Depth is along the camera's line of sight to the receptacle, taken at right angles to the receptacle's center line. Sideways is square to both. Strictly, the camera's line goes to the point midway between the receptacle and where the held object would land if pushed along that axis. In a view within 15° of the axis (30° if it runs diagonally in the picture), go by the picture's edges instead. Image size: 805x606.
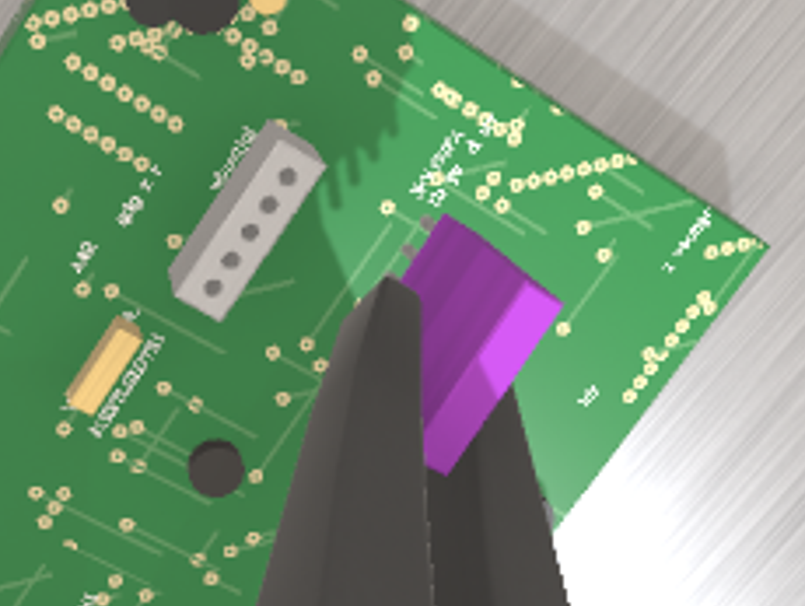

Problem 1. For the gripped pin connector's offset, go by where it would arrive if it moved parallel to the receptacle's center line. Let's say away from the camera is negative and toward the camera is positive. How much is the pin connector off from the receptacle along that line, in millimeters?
-11.1 mm
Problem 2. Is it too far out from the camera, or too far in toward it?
Too far out from the camera, 11.1 mm.
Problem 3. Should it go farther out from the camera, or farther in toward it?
Farther in toward the camera, 11.1 mm.
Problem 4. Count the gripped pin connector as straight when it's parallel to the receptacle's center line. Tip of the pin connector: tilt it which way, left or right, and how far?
5° to the right
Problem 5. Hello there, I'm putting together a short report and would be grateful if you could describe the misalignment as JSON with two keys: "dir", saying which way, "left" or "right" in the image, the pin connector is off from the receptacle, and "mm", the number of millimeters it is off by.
{"dir": "right", "mm": 10.8}
